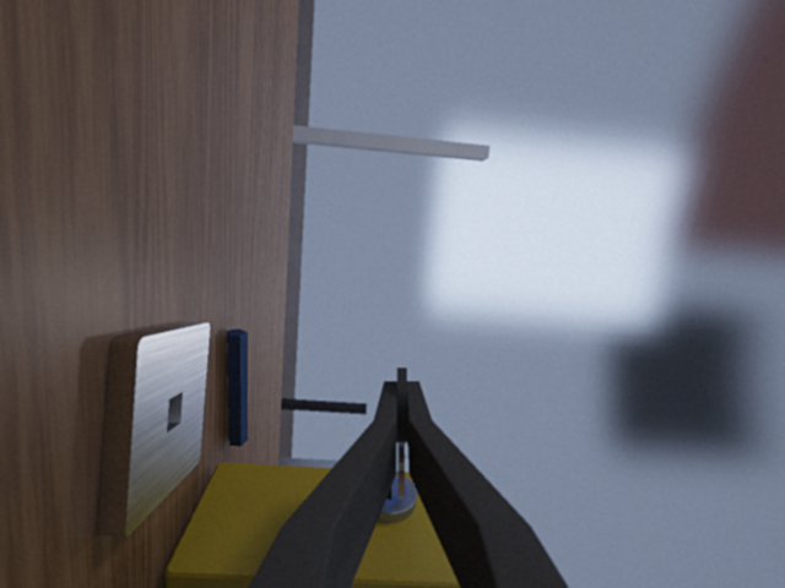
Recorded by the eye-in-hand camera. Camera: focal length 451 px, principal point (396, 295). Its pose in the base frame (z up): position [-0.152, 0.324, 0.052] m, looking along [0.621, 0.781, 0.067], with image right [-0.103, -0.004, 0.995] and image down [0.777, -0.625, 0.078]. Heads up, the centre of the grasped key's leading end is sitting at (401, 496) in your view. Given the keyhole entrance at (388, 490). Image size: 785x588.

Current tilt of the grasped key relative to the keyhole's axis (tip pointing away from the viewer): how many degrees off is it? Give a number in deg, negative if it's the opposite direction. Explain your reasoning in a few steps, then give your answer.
If it were straight, the grasped key would be seen about 48° from end-on
It's seen about 51° from end-on
Its tail end leans 51 - 48 = 3° away from the viewer, so its tip points toward the viewer
=> -3
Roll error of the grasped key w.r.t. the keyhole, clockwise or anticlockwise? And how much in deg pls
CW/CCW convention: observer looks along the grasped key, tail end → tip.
Clockwise, 2°
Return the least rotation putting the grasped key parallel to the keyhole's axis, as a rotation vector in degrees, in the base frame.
[2, 5, 4]
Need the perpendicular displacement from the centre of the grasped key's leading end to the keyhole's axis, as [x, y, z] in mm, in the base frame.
[1.6, 4.5, -4.2]
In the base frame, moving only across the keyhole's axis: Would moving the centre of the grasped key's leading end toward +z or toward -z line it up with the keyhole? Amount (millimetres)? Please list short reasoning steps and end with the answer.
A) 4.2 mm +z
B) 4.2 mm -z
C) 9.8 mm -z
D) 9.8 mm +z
Move to the right ≈ -4.8 mm, along [-0.04, -0.11, 0.99]
Move away from the viewer ≈ 4.2 mm, along [0.34, 0.93, 0.12]
z: -4.8 × 0.99 + 4.2 × 0.12 = -4.2 mm
=> B
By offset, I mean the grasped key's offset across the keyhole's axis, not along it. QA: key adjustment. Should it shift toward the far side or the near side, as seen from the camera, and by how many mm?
Far side, 4.2 mm
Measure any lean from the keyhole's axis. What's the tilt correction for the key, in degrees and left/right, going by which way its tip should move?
6° left
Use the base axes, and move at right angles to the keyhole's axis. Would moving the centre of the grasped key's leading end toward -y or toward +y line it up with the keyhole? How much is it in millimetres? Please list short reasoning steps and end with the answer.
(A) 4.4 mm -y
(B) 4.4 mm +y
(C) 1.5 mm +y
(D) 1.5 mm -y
Move to the right ≈ -4.8 mm, along [-0.04, -0.11, 0.99]
Move away from the viewer ≈ 4.2 mm, along [0.34, 0.93, 0.12]
y: -4.8 × -0.11 + 4.2 × 0.93 = 4.4 mm
=> B
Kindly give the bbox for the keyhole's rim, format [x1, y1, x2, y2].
[384, 481, 392, 499]
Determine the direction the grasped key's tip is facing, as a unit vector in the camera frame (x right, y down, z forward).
[0.00, 0.96, 0.26]
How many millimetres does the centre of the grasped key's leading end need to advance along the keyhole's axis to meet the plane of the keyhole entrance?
1.9 mm
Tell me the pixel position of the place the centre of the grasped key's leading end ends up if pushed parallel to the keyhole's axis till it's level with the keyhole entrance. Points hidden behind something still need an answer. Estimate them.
(400, 501)
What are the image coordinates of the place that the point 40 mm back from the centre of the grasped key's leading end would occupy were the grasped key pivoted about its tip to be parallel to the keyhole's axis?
(413, 393)
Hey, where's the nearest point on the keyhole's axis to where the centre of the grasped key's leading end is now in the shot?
(388, 486)
